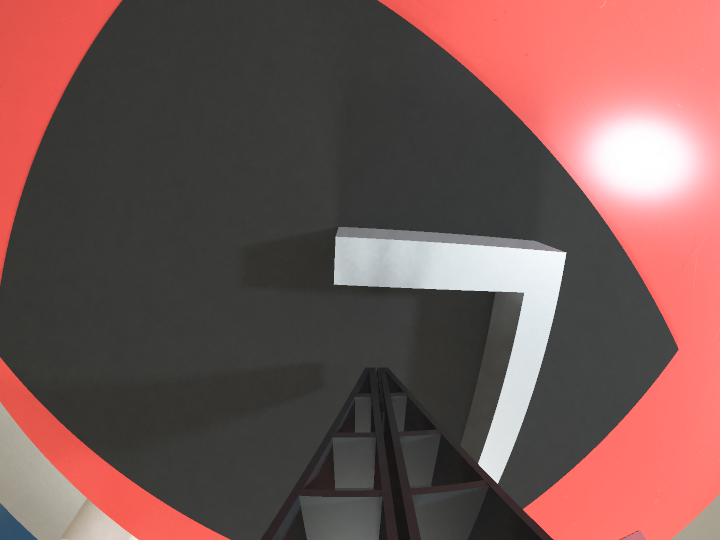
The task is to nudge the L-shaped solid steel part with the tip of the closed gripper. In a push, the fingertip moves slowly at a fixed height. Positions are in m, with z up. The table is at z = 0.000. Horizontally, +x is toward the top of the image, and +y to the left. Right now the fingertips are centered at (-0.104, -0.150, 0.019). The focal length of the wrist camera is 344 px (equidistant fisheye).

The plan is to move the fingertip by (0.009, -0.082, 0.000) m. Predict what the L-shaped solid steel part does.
It slides, and turns counterclockwise by about 5° (seen from above).

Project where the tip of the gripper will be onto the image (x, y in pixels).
(552, 350)

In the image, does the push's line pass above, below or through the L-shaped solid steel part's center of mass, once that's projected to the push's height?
Below it

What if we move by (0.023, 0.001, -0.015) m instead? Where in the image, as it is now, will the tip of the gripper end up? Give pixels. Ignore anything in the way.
(373, 317)

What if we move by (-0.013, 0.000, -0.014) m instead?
(373, 387)

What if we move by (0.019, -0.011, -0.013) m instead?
(399, 327)
